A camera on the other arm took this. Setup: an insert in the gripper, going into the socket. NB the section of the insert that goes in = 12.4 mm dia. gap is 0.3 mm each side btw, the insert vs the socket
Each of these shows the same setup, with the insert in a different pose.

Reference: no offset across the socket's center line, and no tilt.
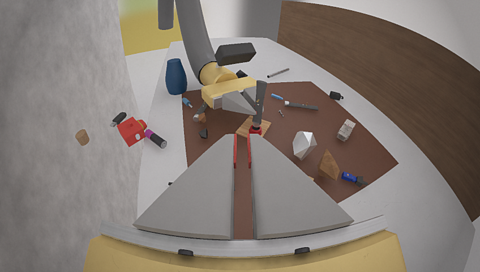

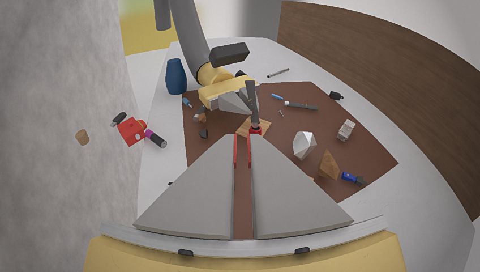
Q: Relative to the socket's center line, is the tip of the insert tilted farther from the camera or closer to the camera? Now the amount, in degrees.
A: Closer, 4 deg
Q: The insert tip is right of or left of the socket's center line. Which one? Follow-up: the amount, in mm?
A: Left, 1 mm
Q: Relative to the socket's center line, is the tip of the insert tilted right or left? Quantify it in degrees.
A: Right, 12 deg
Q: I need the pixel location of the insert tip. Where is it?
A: (255,125)
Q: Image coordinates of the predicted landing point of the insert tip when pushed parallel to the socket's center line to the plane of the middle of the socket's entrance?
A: (255,127)
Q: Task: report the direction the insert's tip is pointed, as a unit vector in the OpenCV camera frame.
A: [0.15, 0.81, 0.56]

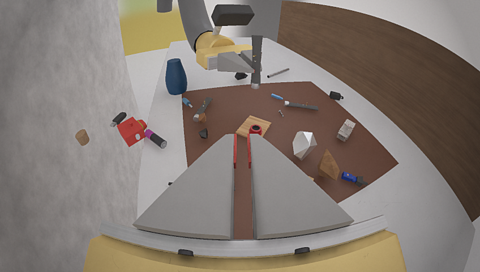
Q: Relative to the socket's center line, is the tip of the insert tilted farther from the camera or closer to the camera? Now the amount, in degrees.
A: Closer, 2 deg
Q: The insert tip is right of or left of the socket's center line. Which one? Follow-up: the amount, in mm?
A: Left, 9 mm
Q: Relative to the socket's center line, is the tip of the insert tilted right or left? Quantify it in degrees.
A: Right, 4 deg
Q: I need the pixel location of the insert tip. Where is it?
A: (255,87)
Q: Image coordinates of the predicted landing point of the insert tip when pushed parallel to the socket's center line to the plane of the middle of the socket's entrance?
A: (251,123)
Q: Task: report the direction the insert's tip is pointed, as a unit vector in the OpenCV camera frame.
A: [0.00, 0.79, 0.61]

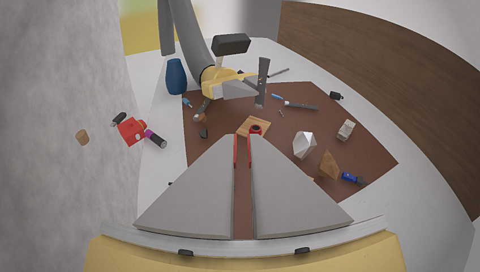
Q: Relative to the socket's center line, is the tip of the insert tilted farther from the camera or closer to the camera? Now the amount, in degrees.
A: 0 deg
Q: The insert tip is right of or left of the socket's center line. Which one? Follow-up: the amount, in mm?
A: 0 mm
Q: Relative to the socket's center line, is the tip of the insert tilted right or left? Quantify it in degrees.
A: 0 deg
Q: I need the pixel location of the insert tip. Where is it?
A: (258,107)
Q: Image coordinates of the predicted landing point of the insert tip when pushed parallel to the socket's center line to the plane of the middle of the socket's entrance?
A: (255,127)
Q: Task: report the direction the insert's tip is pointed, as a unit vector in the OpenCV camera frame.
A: [-0.06, 0.77, 0.64]

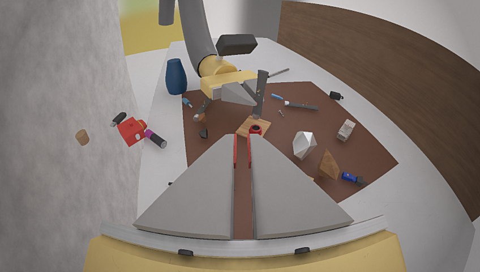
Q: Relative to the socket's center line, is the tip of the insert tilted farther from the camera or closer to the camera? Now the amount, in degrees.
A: Closer, 1 deg
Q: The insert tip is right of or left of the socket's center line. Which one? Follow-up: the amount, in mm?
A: Left, 2 mm
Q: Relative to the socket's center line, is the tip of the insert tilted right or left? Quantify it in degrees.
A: Left, 2 deg
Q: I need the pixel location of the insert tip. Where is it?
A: (256,117)
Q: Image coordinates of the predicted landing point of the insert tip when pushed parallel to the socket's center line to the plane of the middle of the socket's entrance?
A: (254,127)
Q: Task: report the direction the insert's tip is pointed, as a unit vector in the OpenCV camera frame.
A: [-0.09, 0.78, 0.62]

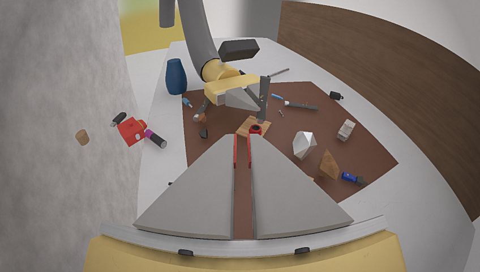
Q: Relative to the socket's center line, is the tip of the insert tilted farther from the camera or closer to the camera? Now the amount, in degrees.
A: Closer, 1 deg
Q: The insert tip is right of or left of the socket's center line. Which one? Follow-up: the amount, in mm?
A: Right, 6 mm
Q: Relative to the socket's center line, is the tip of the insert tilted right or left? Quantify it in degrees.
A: Right, 1 deg
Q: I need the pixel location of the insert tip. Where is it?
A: (260,122)
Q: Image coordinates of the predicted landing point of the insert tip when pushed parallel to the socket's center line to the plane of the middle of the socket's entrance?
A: (259,127)
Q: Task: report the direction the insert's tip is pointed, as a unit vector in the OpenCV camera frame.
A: [-0.04, 0.78, 0.63]

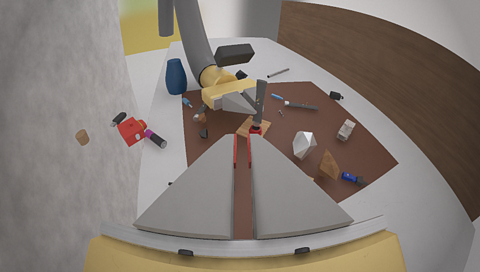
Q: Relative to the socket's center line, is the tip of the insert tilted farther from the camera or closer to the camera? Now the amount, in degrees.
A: 0 deg
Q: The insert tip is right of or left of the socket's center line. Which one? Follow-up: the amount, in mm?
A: 0 mm
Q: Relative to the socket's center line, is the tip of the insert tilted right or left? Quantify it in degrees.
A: 0 deg
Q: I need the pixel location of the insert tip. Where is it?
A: (256,124)
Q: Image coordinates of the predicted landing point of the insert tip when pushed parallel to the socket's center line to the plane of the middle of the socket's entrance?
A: (256,127)
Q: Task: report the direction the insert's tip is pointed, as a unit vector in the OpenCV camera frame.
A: [-0.06, 0.76, 0.64]
